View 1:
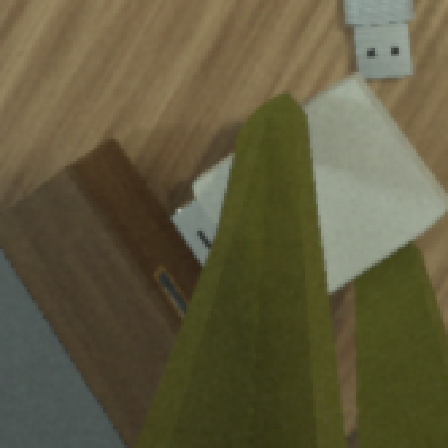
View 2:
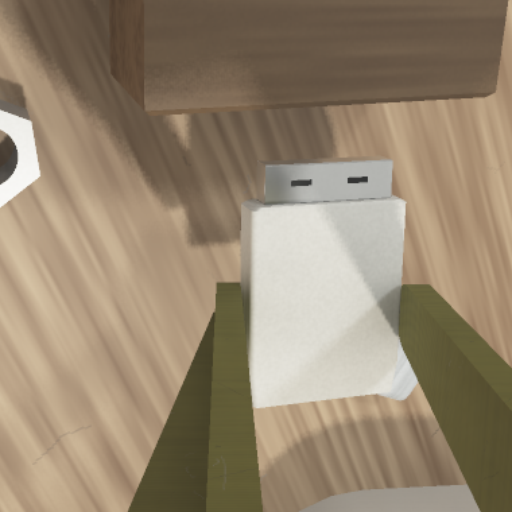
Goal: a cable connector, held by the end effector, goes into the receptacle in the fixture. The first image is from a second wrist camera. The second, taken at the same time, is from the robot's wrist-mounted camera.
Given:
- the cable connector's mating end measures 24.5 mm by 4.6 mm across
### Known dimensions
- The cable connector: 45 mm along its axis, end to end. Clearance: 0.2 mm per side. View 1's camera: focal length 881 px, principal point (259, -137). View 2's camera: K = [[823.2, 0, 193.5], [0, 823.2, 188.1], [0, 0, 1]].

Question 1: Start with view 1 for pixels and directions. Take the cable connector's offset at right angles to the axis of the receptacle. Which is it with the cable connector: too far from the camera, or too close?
Too close to the camera, 6 mm.

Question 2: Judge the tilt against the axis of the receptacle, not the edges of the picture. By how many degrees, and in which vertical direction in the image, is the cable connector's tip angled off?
2° up

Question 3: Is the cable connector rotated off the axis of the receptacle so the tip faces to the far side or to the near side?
far side

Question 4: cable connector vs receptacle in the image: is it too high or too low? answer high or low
high

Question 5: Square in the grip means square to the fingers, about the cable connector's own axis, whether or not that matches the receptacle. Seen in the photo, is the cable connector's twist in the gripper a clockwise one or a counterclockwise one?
It's a clockwise twist.

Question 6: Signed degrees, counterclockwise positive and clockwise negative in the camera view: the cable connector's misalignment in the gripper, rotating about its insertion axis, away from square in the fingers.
-16°
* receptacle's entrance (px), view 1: (197, 329)
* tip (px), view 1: (209, 268)
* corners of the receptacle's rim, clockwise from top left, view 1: (163, 269), (236, 379), (232, 391), (157, 278)
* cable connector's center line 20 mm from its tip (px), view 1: (292, 212)
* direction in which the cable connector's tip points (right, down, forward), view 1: [-0.78, 0.60, 0.16]
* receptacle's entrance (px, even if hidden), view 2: (274, 99)
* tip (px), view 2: (325, 160)
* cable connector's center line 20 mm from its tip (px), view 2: (321, 266)
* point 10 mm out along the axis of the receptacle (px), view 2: (271, 152)
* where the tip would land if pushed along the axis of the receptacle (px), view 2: (329, 103)
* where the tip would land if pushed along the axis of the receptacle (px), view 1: (166, 300)

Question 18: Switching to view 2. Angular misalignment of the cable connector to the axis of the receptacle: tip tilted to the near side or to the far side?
far side
